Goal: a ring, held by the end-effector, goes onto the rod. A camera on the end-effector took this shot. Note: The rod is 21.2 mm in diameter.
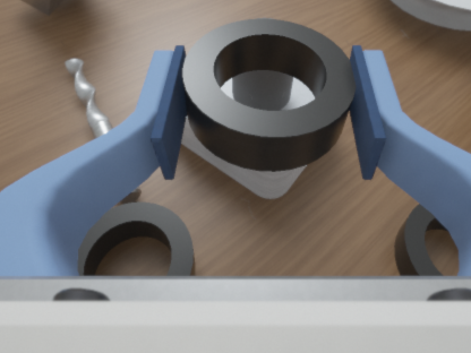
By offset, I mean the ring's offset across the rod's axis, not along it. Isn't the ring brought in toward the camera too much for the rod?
Yes
